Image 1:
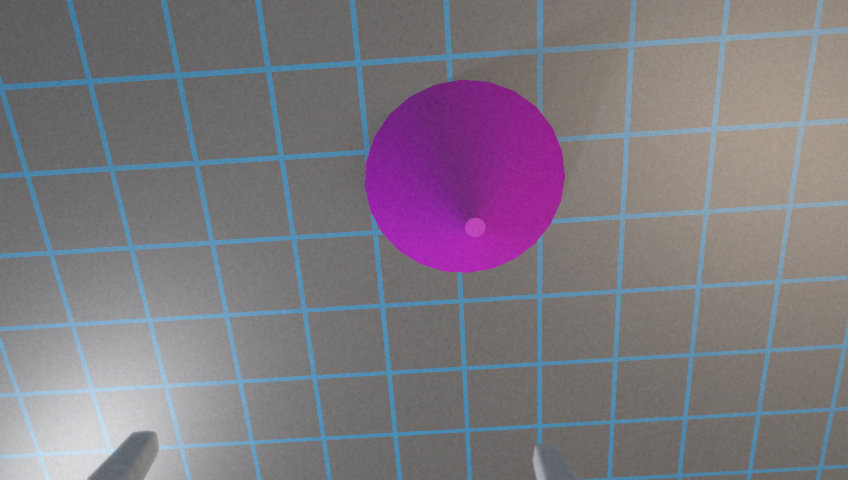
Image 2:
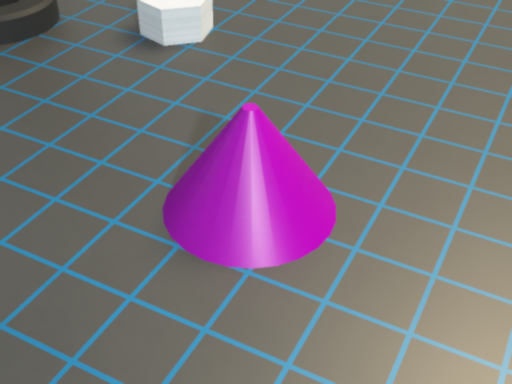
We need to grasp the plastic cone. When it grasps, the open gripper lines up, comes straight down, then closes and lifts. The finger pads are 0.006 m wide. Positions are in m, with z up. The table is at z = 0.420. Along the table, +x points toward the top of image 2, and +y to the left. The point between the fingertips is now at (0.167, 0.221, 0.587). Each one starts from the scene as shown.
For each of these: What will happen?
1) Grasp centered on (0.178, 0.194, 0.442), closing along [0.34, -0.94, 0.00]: It slips out as the fingers close.
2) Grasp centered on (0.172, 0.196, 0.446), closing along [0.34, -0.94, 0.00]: A finger catches its edge, and pushes it aside.
